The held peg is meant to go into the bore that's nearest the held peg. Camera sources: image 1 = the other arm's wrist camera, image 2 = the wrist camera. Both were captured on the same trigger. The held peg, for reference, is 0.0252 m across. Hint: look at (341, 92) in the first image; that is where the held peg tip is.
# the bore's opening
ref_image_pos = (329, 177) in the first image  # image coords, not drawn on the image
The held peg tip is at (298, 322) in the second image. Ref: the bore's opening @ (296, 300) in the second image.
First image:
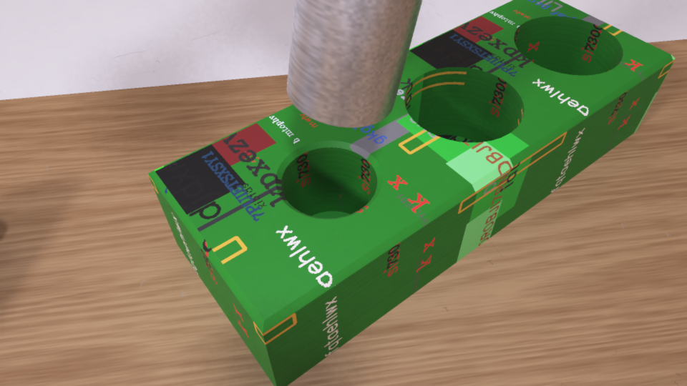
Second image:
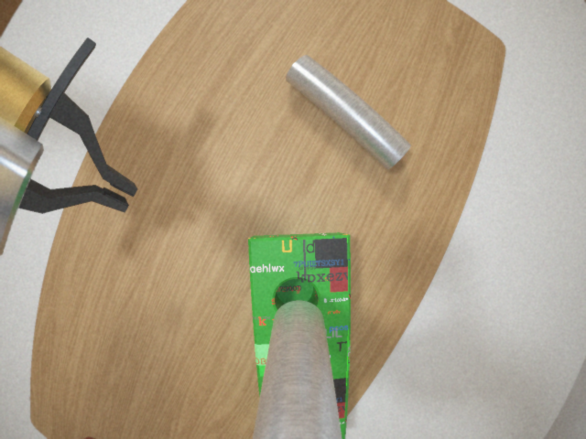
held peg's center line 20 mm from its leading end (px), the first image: (355, 12)
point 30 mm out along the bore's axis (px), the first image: (325, 85)
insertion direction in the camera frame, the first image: [0.01, 0.67, 0.75]
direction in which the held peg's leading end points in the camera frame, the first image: [-0.16, 0.69, 0.70]
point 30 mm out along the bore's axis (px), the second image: (299, 317)
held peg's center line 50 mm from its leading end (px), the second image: (297, 391)
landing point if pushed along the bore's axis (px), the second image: (296, 307)
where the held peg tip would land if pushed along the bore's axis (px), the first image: (342, 170)
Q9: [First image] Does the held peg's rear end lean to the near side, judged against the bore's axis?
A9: no
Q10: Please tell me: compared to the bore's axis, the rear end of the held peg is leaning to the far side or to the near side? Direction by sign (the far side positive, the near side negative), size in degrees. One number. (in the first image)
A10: 2.5
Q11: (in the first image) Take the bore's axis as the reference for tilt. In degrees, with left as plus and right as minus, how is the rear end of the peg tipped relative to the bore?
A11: -9.4°
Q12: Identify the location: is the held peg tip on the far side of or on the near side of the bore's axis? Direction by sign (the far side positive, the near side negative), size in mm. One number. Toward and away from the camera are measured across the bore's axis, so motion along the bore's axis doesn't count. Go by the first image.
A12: 2.4
